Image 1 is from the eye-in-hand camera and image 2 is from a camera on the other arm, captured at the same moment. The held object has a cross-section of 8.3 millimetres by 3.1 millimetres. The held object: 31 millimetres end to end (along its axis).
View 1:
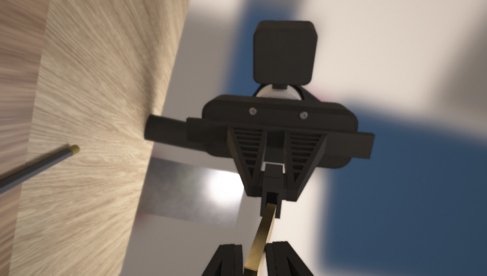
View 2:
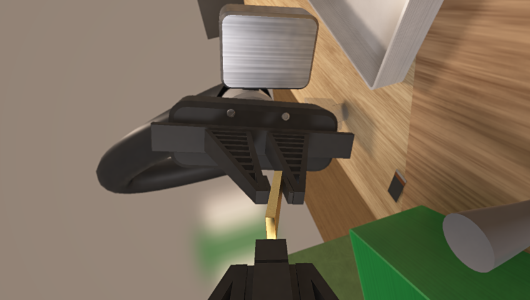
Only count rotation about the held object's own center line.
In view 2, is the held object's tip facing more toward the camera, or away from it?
toward
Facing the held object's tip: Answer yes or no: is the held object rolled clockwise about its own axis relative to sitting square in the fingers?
no
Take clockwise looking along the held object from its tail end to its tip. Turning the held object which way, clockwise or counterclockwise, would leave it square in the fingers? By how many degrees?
counterclockwise, 9.4 degrees
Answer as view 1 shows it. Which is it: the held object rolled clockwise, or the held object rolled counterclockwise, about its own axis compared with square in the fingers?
clockwise
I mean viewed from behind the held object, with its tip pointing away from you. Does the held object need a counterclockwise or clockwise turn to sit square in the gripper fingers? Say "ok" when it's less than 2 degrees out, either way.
counterclockwise
